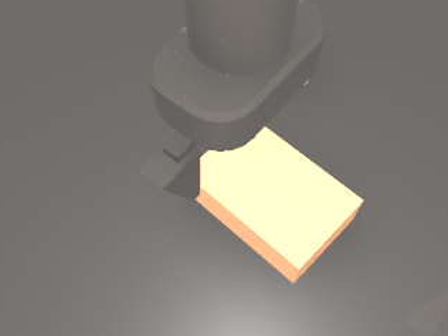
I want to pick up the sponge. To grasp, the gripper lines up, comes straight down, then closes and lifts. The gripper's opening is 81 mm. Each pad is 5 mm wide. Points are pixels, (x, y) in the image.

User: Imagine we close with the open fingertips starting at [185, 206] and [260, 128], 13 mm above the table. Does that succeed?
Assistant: Yes.
